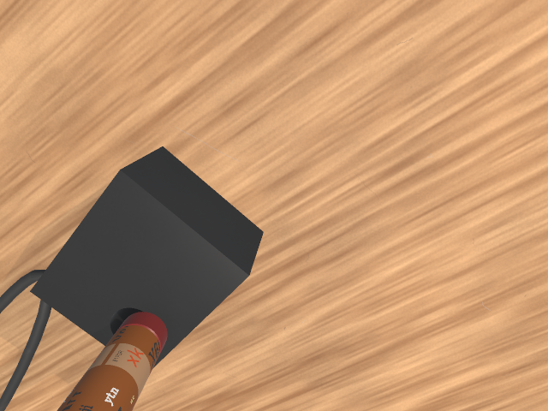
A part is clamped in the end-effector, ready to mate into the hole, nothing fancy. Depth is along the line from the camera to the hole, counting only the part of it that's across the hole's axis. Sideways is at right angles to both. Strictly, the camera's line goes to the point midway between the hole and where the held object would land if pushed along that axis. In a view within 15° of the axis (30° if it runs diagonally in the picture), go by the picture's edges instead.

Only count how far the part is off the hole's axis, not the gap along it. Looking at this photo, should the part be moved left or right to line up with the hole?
It should be moved left.

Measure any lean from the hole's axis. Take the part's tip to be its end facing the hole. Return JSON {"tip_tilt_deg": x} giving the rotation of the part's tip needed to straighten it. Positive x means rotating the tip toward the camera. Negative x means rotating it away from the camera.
{"tip_tilt_deg": 11}

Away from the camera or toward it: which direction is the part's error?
Toward the camera.

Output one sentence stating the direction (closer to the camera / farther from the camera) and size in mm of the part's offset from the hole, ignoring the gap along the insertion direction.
The part is 4.4 mm closer to the camera.
